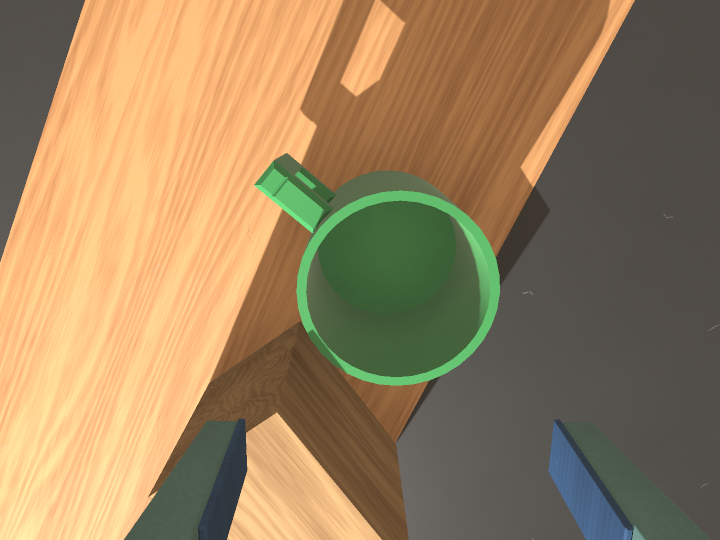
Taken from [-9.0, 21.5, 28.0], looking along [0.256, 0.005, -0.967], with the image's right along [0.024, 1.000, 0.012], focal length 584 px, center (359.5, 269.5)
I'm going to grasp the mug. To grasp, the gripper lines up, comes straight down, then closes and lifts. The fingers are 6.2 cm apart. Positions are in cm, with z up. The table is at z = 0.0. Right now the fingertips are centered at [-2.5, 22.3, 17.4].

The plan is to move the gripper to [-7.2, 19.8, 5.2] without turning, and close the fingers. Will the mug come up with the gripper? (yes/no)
no
